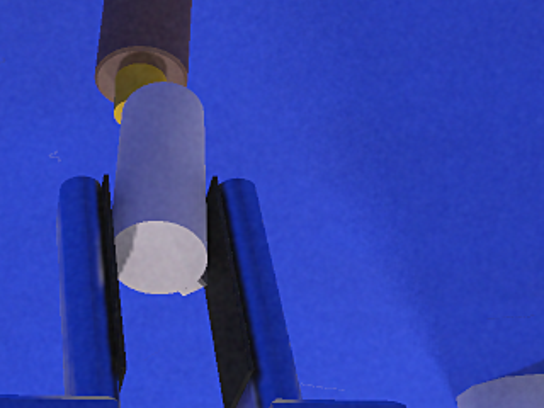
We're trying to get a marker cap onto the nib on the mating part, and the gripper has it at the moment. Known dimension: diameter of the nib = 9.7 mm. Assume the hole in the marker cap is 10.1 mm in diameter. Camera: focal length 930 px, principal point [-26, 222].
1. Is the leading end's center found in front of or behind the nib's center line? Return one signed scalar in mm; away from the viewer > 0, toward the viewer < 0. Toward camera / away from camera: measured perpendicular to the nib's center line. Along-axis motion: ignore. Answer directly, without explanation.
-9.4
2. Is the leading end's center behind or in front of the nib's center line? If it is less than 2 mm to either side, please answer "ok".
in front
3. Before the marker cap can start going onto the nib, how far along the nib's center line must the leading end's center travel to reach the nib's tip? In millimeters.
2.4 mm
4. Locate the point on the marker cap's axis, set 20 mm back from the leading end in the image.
[159, 186]
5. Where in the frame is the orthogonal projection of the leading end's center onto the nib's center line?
[134, 148]
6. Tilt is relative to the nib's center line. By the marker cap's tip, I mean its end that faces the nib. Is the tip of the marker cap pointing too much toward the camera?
No
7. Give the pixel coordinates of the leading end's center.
[162, 116]
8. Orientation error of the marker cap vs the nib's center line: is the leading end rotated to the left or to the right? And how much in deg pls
1 deg left
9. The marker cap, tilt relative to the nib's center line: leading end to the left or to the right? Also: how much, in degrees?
1 deg left
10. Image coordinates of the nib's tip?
[135, 138]
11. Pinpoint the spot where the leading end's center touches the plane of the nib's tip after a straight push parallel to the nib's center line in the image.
[163, 105]
